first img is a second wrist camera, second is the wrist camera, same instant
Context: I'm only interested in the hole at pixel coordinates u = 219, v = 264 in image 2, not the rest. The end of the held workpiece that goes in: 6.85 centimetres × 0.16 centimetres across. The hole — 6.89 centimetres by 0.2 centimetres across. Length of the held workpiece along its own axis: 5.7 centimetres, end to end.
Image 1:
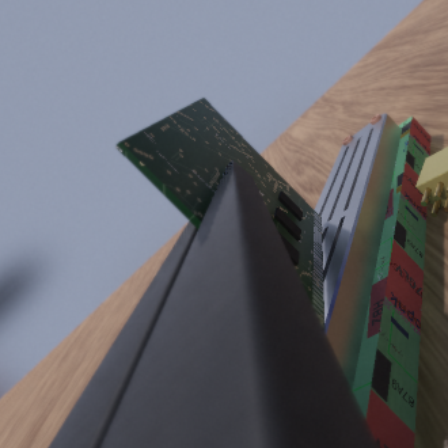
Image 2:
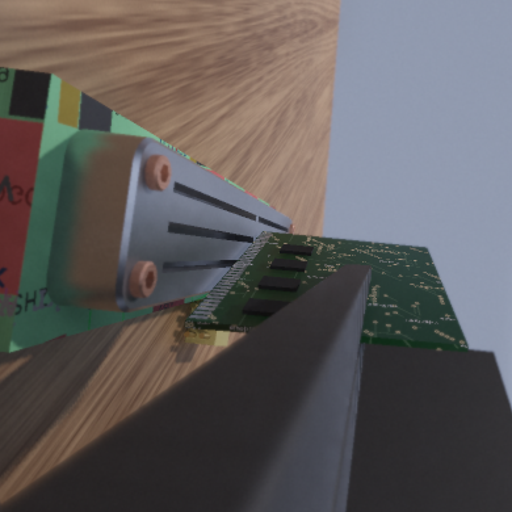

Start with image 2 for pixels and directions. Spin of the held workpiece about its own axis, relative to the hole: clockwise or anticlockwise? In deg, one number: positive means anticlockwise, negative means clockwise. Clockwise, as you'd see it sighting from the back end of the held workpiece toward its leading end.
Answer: 18
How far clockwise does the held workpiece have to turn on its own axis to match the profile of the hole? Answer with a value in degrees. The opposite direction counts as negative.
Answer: 18
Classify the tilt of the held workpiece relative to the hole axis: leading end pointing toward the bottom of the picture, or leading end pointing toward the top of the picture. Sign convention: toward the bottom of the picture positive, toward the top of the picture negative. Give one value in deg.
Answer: 1
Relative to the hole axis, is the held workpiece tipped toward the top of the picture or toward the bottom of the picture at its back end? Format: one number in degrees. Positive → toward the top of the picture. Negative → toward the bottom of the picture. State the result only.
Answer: 1
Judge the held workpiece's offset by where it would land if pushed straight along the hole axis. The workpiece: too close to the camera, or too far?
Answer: Too far
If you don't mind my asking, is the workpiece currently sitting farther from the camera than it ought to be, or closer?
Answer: farther
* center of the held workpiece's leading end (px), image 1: [321, 267]
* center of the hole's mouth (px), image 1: [319, 289]
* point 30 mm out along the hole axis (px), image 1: [239, 207]
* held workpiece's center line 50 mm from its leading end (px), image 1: [191, 135]
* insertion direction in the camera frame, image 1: [0.69, 0.72, 0.07]
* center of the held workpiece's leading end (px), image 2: [233, 266]
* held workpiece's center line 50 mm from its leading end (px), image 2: [416, 283]
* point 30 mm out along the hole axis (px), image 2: [336, 277]
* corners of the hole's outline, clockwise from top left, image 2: [165, 261], [250, 259], [249, 265], [164, 272]
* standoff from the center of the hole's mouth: 2 mm
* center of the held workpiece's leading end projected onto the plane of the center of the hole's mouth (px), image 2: [226, 265]
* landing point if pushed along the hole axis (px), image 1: [326, 272]
